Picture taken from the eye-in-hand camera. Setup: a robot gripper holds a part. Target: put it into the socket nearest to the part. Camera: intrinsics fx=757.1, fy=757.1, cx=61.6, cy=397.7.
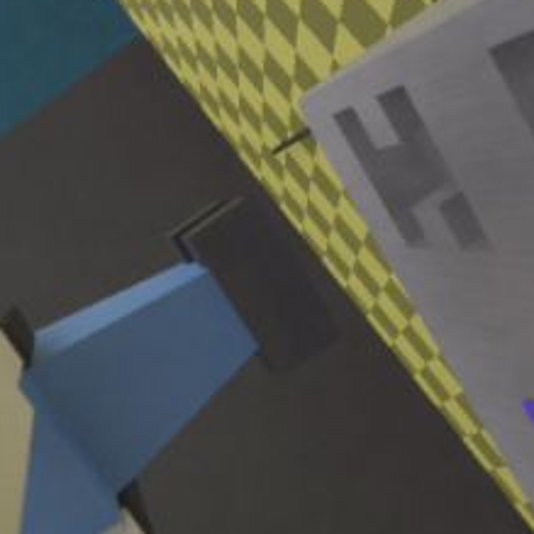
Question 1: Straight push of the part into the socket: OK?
Not yet. Shift the part 5 mm toward the viewer. Then guide it straight in.

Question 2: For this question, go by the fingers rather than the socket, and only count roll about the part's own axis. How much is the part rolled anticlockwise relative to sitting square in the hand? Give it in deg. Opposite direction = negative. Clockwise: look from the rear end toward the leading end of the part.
0

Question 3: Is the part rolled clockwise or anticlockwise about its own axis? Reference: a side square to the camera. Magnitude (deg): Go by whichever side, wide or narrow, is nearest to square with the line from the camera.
11° clockwise
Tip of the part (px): (276, 261)
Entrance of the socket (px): (405, 177)
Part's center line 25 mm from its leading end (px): (154, 345)
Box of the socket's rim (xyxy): [337, 89, 485, 251]
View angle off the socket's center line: 68°
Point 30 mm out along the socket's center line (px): (246, 284)
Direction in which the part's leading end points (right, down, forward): [0.82, -0.56, -0.12]
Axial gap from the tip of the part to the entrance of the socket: 23 mm
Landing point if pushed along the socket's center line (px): (394, 181)
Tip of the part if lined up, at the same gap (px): (283, 259)
